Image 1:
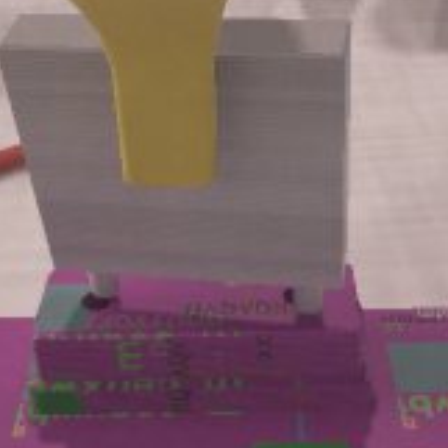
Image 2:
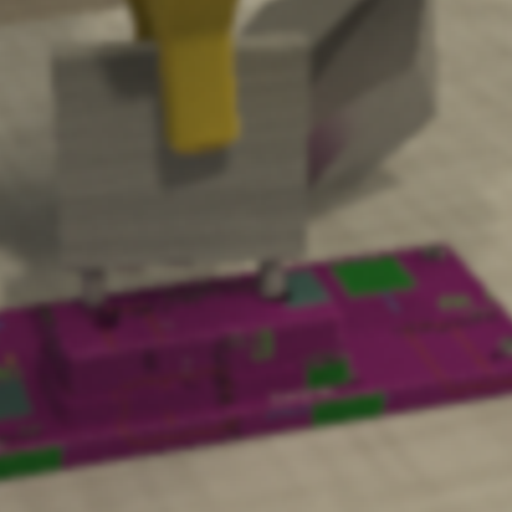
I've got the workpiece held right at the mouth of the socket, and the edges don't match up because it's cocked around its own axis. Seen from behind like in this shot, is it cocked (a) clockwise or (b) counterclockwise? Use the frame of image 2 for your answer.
a
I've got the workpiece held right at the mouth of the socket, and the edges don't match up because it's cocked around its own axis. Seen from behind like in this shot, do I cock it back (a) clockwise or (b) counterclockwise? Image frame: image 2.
b
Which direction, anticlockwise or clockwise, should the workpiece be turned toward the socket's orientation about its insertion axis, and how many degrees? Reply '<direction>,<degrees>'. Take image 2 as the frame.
anticlockwise,10.1
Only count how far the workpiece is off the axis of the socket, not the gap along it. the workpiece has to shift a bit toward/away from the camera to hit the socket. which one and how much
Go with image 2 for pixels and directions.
toward, 1.5 mm
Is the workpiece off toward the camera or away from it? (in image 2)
away
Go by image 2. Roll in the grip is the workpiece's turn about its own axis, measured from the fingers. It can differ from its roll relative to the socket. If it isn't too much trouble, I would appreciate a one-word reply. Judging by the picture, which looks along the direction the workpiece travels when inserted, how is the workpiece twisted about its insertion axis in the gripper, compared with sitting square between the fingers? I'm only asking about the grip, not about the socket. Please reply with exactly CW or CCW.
CW
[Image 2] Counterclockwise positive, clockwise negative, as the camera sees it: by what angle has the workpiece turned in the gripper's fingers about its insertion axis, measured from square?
-9.8°
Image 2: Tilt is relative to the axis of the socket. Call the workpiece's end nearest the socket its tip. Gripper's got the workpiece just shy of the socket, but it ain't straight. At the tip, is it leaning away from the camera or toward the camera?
Toward
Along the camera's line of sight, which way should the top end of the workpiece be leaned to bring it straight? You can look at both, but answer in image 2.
Toward the camera
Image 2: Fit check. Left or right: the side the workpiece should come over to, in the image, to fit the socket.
Right
